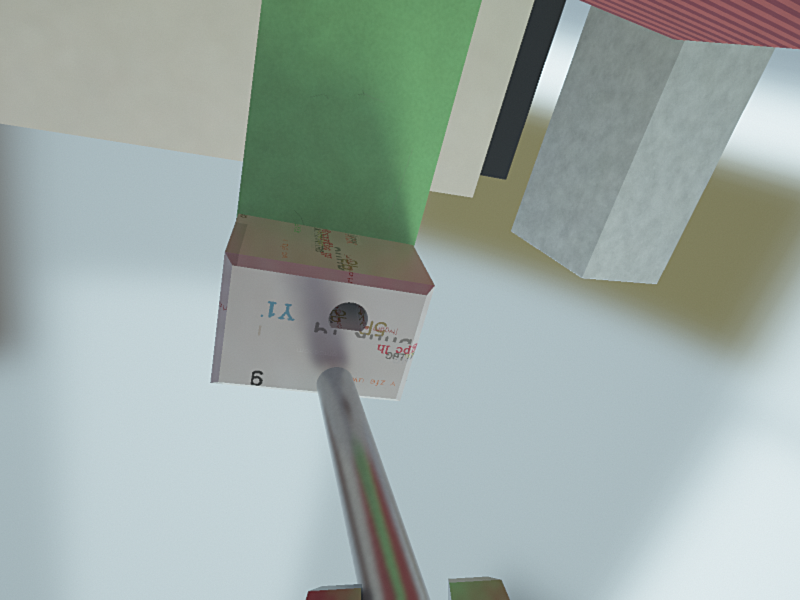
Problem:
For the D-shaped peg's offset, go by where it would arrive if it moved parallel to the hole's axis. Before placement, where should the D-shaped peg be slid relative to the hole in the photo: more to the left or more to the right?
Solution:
It should be slid more to the right.
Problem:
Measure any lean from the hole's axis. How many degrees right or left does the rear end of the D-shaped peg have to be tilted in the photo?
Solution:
5.2° left.
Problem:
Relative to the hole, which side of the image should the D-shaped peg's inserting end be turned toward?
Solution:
Right
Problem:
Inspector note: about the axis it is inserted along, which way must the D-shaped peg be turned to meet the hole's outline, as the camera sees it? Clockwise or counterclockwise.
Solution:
clockwise
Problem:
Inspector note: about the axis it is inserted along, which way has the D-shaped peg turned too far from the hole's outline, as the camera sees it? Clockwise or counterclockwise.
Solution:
counterclockwise
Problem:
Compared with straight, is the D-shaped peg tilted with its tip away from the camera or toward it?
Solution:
It's tilted with its tip away from the camera.
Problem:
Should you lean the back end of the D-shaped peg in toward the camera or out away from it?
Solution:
away
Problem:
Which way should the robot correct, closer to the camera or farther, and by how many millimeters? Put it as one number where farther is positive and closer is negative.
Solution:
-13 mm
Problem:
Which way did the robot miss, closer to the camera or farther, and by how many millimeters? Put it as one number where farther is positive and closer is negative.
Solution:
+13 mm
